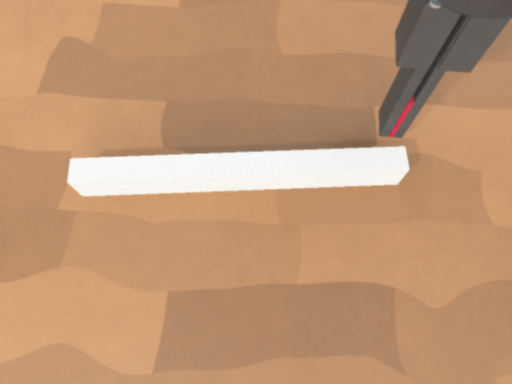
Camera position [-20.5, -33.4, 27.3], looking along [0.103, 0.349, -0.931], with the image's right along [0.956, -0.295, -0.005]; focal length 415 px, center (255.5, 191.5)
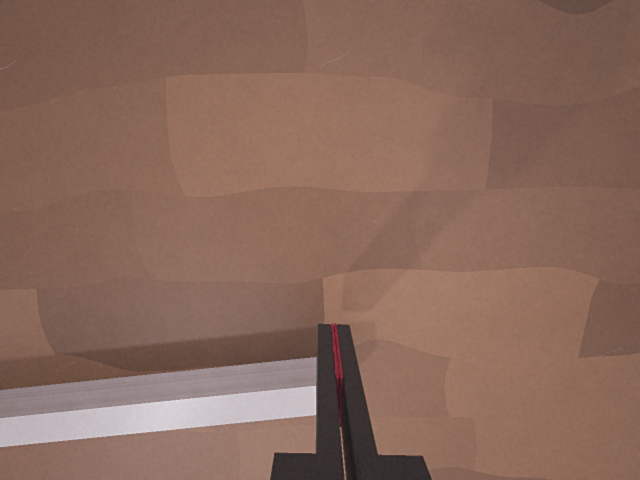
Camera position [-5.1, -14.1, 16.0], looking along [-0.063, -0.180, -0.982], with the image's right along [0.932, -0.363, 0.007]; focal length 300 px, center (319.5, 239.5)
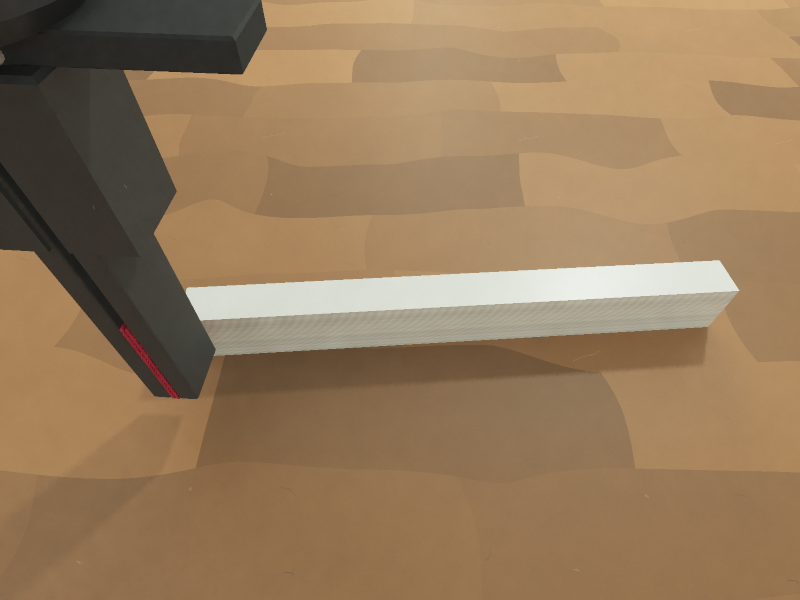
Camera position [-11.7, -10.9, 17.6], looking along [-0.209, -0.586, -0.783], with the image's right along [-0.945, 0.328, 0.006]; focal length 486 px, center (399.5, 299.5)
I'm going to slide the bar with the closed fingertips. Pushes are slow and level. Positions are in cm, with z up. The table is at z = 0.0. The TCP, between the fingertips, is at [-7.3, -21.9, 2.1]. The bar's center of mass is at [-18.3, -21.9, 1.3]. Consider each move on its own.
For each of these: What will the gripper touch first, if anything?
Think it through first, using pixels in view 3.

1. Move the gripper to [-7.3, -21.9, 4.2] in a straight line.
Path of the gripper's tip: [186, 372] to [164, 340]
Height above the table: 2.1 cm to 4.2 cm
Nothing is in the way.
Answer: Nothing

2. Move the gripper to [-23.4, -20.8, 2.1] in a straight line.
Path of the gripper's tip: [186, 372] to [585, 285]
Height above the table: 2.1 cm to 2.1 cm
After 4.5 cm, a finger hits the bar at [296, 320].
Answer: The bar

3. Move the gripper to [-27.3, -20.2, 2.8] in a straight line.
Path of the gripper's tip: [186, 372] to [678, 262]
Height above the table: 2.1 cm to 2.8 cm
After 4.9 cm, a finger hits the bar at [307, 317].
Answer: The bar
